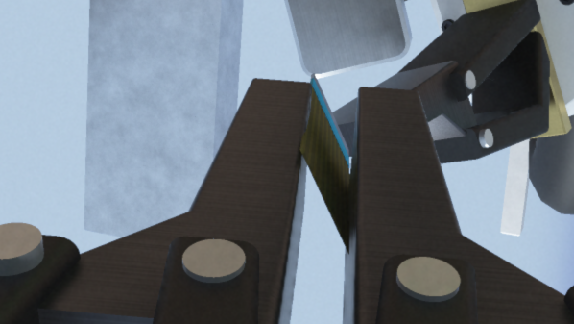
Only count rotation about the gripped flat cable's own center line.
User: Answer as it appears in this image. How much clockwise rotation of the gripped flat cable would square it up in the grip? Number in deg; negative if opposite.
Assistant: 28

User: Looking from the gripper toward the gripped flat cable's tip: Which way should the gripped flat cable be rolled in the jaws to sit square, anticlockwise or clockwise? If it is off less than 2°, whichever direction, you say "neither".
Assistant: clockwise

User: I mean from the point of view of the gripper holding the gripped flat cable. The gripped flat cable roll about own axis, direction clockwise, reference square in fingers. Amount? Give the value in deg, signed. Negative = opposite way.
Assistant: -28

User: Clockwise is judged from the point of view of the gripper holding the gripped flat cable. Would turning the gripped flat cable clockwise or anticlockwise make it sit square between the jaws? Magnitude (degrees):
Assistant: clockwise, 28°
